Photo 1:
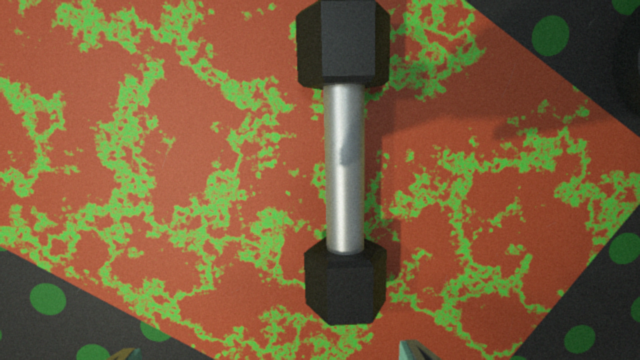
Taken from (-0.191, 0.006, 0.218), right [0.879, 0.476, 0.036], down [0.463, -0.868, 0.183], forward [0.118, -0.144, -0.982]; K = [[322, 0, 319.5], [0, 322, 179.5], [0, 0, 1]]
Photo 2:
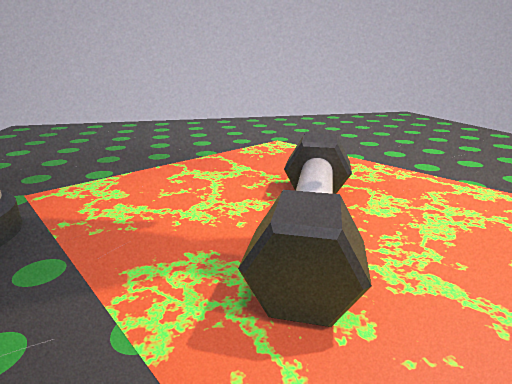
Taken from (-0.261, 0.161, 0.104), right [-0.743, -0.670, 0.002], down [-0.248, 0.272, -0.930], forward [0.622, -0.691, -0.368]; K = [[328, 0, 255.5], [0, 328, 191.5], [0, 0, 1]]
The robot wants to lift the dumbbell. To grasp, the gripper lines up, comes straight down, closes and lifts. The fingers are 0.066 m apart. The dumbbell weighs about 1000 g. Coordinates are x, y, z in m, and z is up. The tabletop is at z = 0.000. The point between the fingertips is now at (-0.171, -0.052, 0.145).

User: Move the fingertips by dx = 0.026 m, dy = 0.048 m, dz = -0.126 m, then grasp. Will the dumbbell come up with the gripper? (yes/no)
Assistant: yes

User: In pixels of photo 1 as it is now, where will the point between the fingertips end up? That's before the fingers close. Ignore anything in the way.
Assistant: (364, 168)

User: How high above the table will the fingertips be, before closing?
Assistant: 0.018 m

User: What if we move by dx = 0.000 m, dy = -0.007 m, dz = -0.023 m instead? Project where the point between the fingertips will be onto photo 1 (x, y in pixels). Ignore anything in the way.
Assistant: (270, 323)

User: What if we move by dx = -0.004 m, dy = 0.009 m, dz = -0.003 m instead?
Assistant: (275, 313)

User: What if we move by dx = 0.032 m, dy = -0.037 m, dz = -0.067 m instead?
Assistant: (310, 343)

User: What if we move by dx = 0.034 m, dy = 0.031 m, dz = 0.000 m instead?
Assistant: (445, 314)

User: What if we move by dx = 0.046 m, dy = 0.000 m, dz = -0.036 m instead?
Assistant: (389, 335)
